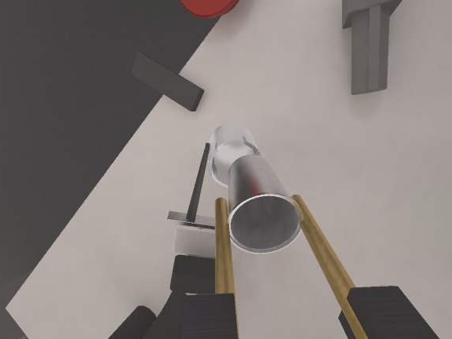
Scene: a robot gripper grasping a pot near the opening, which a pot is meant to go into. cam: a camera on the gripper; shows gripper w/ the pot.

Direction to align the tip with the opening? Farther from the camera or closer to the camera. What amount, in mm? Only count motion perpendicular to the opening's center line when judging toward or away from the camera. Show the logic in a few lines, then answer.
Tip at x=249, y=174, opening at x=235, y=165
Gap along the axis ≈ 28.4 mm
Pushed straight in, it lands at x=245, y=160
Its miss has a component of 2.2 px closer to the camera
Scale that way ≈ 0.94 px/mm
Offset = 2.2 / 0.94 = 2.3 mm
So: 2.3 mm farther
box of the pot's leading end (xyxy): [227, 154, 271, 193]
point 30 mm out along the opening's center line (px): x=238, y=181
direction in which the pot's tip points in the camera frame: [-0.03, -0.50, 0.86]
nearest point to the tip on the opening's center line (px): x=238, y=180
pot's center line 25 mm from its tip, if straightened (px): x=254, y=190
